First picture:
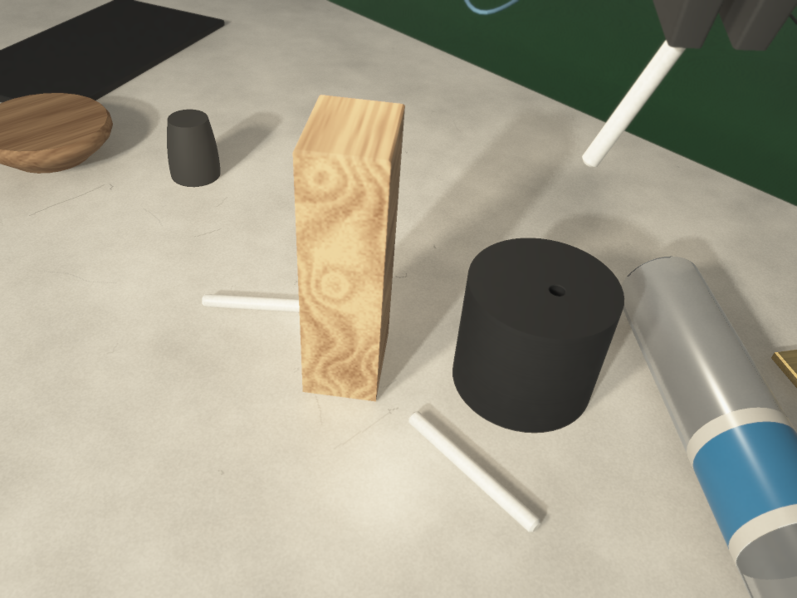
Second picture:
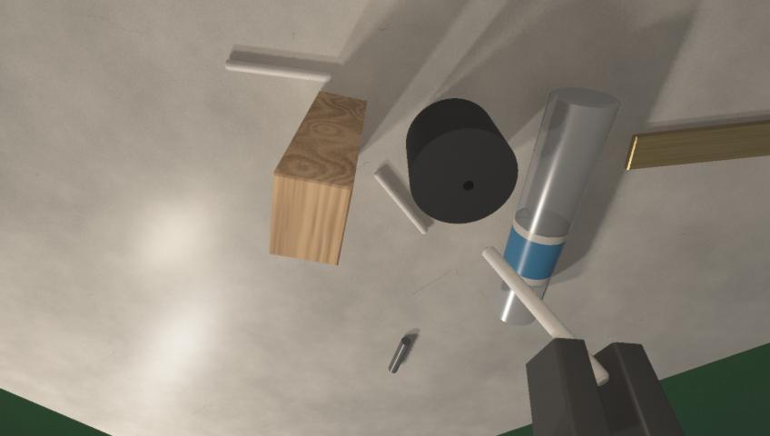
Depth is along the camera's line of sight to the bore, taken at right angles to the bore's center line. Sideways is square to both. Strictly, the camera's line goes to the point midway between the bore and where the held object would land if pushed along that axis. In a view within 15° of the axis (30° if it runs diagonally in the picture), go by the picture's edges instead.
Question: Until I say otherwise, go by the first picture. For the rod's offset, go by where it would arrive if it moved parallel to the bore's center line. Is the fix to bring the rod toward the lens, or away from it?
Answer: Away from the lens, 1.3 mm.

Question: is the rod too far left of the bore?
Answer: yes

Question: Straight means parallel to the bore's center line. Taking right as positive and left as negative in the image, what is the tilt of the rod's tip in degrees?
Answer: -20°

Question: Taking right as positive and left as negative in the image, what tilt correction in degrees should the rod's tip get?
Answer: 20°
